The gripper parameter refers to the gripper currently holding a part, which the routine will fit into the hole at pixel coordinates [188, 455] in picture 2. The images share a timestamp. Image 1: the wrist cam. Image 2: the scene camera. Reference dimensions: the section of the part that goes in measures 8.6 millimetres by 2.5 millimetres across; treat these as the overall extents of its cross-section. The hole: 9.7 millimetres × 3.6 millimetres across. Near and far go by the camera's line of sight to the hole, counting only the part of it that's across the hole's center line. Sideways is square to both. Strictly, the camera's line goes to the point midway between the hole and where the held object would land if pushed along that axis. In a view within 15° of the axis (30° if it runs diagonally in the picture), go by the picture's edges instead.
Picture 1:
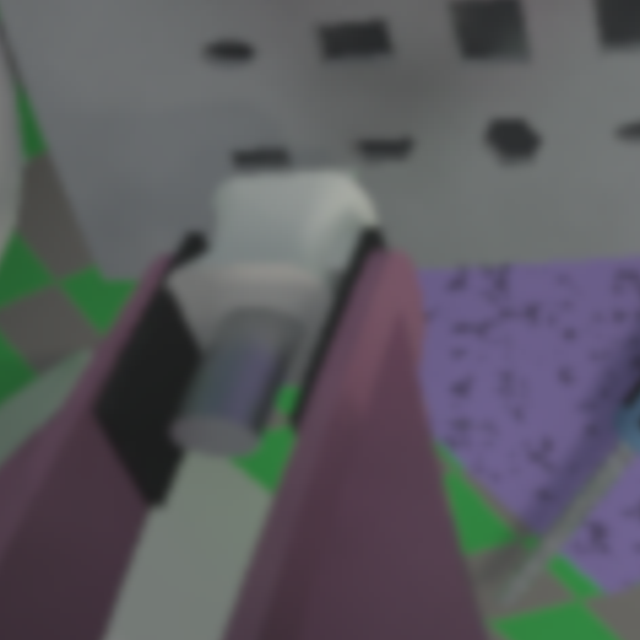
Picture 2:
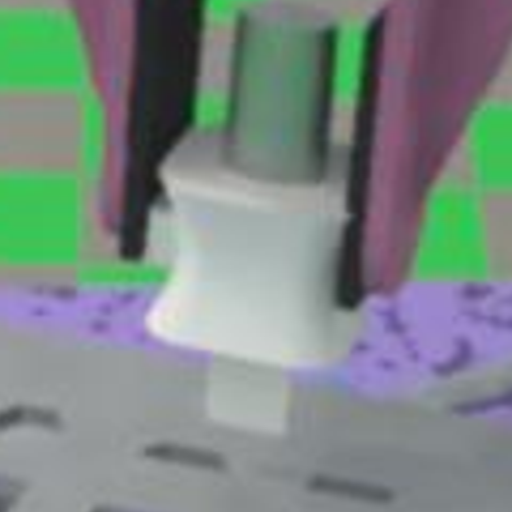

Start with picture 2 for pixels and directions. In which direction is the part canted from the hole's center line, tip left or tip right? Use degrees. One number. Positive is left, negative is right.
2
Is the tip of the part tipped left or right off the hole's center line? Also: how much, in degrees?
left, 2 degrees
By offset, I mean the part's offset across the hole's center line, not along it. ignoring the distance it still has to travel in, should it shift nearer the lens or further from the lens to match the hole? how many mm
further from the lens, 1.5 mm
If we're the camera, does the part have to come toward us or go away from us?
away from us
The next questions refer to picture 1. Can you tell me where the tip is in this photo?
x=329, y=177
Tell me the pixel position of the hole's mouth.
x=382, y=151
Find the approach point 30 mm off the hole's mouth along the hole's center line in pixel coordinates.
x=325, y=296
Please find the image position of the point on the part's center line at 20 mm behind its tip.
x=283, y=276
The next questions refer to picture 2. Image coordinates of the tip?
x=248, y=423
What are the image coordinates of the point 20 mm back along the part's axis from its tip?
x=265, y=249
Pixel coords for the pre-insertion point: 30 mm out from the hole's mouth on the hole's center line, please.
x=200, y=196
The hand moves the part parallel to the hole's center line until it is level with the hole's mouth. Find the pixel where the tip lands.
x=246, y=466
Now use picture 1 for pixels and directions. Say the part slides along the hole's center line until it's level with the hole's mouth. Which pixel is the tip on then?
x=339, y=156
